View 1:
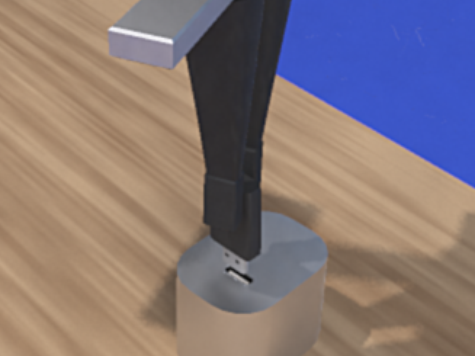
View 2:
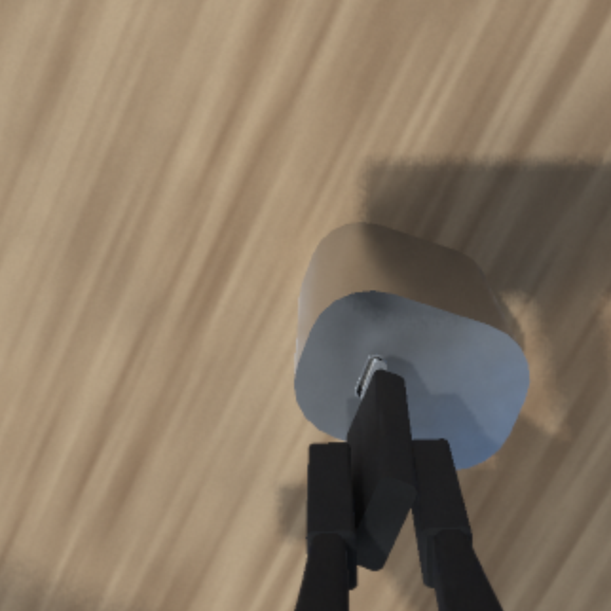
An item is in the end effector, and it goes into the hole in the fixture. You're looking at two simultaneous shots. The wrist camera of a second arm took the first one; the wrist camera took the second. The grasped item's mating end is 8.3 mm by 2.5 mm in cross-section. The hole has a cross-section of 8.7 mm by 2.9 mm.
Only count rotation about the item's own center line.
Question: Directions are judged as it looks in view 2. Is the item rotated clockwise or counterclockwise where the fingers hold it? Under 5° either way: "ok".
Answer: clockwise
